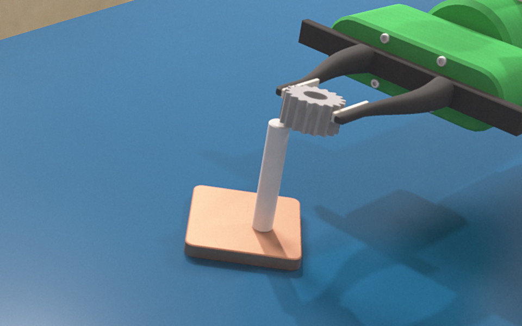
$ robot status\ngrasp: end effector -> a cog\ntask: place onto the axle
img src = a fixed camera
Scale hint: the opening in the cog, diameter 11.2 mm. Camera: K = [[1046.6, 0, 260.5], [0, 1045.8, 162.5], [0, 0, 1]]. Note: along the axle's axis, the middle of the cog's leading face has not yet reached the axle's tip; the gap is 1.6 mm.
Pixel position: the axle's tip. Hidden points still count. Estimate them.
(279, 122)
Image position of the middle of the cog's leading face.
(308, 125)
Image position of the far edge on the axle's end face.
(280, 119)
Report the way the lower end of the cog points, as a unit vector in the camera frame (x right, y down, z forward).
[-0.20, 0.92, 0.35]
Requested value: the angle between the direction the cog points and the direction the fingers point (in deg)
84
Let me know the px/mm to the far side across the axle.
0.9
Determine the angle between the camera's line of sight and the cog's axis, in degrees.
72
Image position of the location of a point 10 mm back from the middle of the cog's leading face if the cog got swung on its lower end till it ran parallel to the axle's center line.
(312, 105)
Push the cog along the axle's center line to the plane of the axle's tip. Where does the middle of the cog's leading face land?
(308, 128)
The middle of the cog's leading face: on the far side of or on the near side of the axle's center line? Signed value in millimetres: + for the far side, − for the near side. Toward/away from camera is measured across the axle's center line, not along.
-1
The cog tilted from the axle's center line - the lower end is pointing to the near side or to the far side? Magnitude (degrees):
6° to the near side
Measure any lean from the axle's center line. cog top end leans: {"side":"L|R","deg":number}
{"side":"R","deg":2}
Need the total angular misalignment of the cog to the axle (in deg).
6
